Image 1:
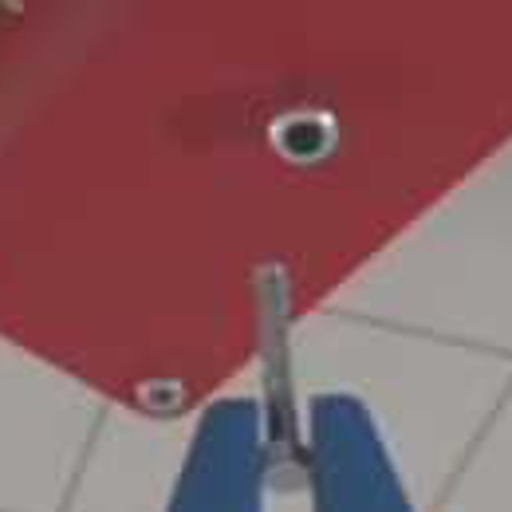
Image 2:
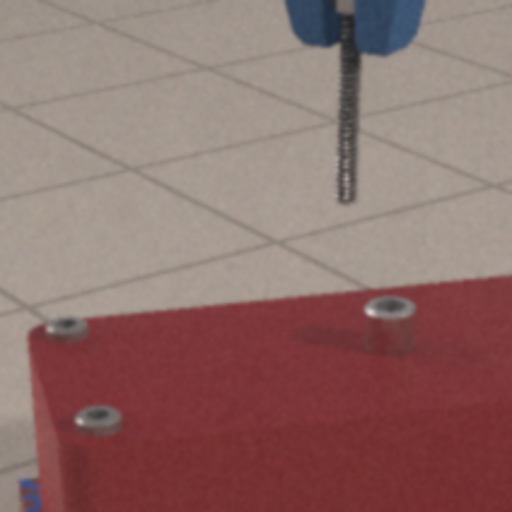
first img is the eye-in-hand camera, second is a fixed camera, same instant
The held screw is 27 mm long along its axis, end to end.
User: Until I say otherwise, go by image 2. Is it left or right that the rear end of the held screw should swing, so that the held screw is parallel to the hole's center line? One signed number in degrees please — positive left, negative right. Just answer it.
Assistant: 2
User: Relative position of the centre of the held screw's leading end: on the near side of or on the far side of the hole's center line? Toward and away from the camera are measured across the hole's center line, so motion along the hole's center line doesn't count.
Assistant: Near side
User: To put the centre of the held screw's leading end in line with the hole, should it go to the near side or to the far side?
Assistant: Far side
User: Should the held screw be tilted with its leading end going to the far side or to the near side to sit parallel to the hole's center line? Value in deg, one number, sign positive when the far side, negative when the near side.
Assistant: 0
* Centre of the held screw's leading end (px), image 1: [269, 274]
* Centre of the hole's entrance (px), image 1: [304, 138]
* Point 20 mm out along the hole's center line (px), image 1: [313, 268]
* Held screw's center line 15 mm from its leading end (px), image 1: [277, 380]
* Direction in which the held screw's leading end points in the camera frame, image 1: [-0.06, -0.73, 0.68]
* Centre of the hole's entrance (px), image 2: [390, 305]
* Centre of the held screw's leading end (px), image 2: [345, 201]
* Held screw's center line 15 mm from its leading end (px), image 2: [349, 87]
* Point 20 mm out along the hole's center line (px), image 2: [392, 161]
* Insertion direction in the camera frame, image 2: [0.02, 0.86, 0.51]
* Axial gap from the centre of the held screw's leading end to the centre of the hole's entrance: 15.2 mm
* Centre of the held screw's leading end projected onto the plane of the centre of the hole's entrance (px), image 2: [345, 310]
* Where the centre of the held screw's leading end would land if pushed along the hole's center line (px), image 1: [264, 177]
